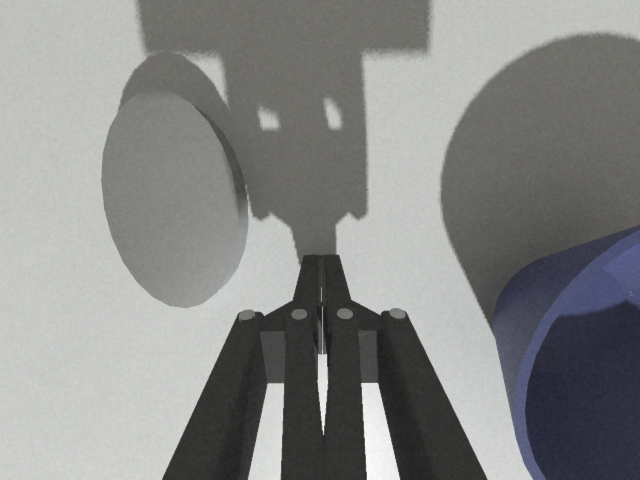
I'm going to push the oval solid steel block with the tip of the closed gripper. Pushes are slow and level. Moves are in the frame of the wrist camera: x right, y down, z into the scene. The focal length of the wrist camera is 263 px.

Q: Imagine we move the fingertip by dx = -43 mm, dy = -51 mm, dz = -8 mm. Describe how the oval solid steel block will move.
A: It slides, and turns counterclockwise by about 25° (seen from above).
